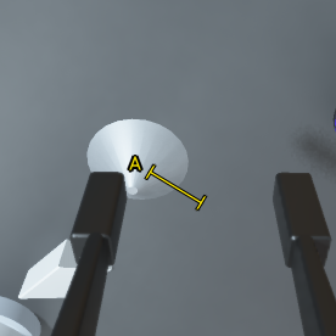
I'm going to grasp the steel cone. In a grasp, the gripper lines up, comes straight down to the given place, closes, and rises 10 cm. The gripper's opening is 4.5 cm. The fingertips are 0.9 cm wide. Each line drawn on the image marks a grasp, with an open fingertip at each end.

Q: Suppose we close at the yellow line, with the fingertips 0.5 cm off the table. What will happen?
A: A finger hits the steel cone on the way in.
